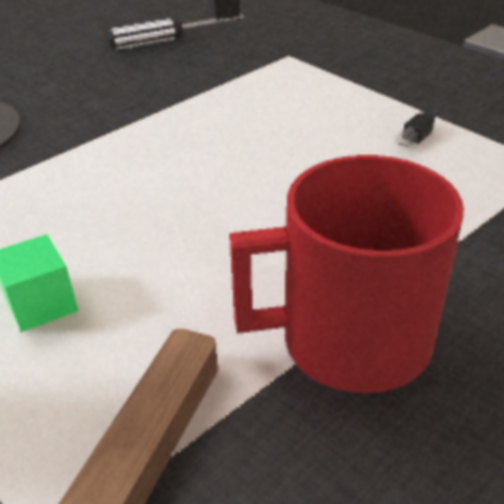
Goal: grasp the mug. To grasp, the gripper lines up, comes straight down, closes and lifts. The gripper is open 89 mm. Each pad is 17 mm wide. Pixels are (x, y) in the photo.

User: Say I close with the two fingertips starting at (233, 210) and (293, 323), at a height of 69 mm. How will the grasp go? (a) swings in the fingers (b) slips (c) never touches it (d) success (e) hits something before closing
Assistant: d
